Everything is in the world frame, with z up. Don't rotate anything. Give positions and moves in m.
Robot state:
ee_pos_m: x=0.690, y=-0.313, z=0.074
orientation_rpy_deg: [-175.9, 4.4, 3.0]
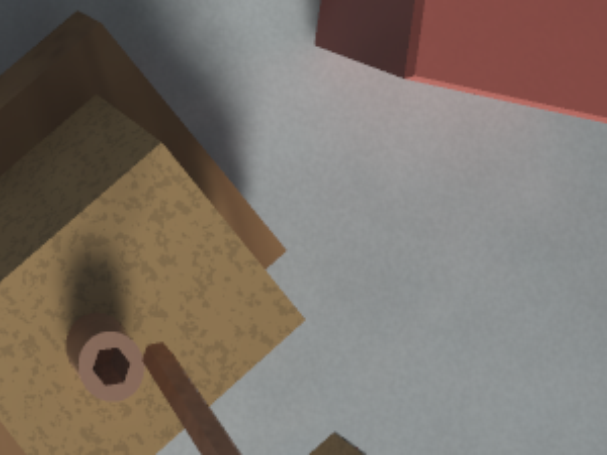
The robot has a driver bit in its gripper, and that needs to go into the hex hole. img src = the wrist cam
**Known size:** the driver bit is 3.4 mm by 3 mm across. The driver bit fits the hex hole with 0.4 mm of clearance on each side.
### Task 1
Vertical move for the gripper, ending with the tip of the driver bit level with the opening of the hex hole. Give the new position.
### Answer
x=0.690, y=-0.313, z=0.070
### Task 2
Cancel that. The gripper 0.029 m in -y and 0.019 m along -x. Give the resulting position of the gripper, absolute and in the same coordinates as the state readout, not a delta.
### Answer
x=0.671, y=-0.342, z=0.074
